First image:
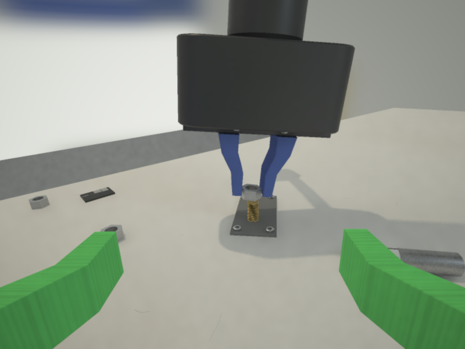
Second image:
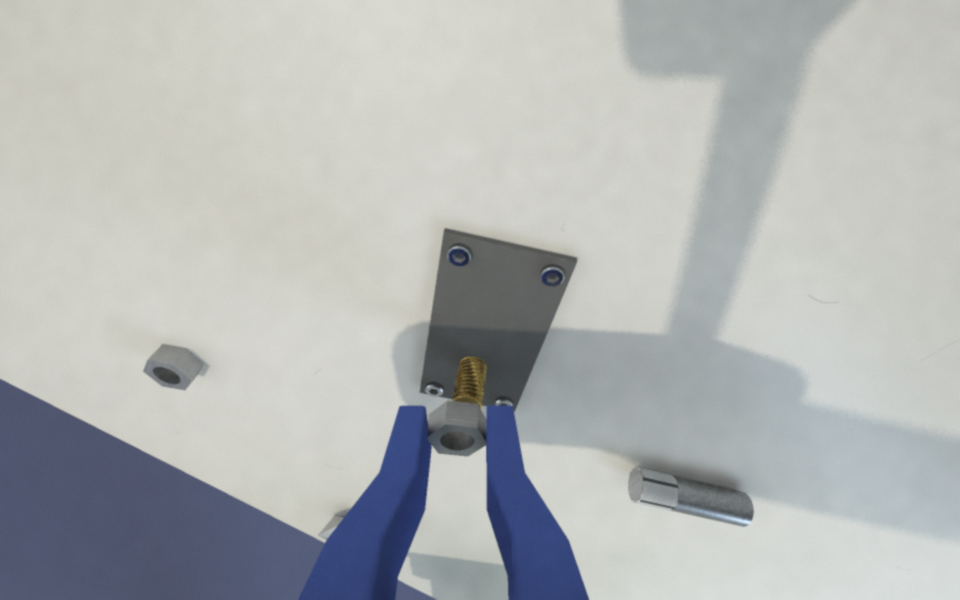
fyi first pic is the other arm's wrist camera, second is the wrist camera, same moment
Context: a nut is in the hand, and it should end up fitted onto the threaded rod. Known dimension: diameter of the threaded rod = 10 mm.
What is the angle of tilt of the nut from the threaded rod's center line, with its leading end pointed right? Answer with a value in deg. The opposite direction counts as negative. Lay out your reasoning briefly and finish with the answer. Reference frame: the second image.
Leading end at (458, 416)
10 mm back along its center line: (456, 445)
If it were straight, that would be at (453, 445)
The difference has a component of 3.5 px right
At about 3.4 px/mm, that's 3.5 / 3.4 = 1.0 mm
Its back end leans asin(1.0 / 10) = 6° that way, so its leading end points left
Answer: -6
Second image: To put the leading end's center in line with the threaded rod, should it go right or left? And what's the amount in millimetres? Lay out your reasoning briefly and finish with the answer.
Leading end at (458, 416), threaded rod at (466, 406)
Gap along the axis ≈ 4.4 mm
Pushed straight on, it lands at (460, 405)
Its miss has a component of 6.0 px left
Scale that way ≈ 3.12 px/mm
Offset = 6.0 / 3.12 = 1.9 mm
Answer: 1.9 mm right
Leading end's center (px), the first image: (250, 196)
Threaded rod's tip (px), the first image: (252, 201)
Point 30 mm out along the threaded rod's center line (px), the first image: (252, 168)
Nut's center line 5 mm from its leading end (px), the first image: (250, 191)
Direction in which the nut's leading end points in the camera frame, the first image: [-0.06, 0.93, 0.35]
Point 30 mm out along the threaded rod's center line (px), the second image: (451, 499)
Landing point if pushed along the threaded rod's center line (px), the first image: (250, 201)
